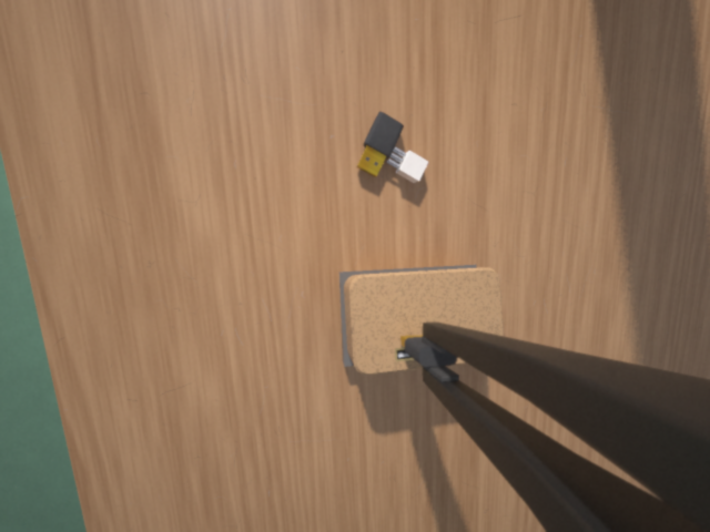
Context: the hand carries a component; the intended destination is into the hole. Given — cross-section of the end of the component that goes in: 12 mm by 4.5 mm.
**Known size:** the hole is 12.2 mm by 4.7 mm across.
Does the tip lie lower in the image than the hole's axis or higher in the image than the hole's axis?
higher
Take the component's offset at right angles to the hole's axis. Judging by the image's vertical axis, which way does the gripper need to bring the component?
Down
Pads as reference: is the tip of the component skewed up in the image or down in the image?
down
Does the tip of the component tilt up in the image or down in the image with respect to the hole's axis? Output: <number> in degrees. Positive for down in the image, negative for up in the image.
1
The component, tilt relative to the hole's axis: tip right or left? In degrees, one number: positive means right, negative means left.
1
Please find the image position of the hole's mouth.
(408, 353)
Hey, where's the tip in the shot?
(412, 339)
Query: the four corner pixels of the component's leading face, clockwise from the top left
(400, 335), (423, 334), (423, 343), (400, 344)
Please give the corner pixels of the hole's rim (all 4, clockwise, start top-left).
(396, 350), (419, 347), (420, 357), (397, 359)
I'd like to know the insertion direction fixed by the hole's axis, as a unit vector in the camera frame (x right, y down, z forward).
[-0.15, 0.04, 0.99]
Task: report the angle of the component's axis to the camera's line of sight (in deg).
22
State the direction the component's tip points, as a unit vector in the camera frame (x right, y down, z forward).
[-0.13, 0.06, 0.99]
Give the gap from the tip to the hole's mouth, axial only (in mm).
2.3
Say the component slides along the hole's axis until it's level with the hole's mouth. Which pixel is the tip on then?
(410, 338)
